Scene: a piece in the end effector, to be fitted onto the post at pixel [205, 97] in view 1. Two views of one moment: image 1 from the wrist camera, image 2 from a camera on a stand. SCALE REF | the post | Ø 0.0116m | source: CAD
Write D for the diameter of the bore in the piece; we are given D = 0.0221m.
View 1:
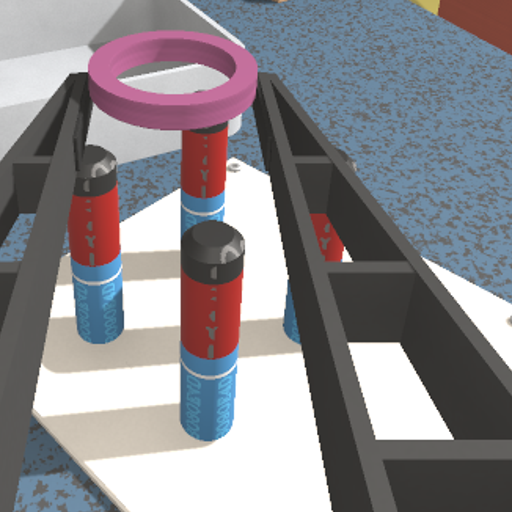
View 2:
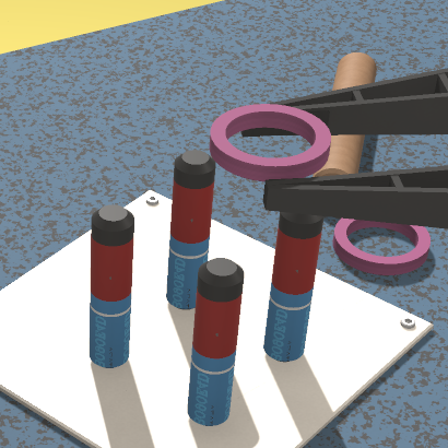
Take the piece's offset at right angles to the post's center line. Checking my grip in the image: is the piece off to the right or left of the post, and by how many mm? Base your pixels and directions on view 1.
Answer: Left, 6.7 mm

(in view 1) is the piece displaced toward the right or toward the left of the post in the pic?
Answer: toward the left

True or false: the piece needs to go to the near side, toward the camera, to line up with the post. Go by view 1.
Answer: False

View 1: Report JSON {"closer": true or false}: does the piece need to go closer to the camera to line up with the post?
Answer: {"closer": false}
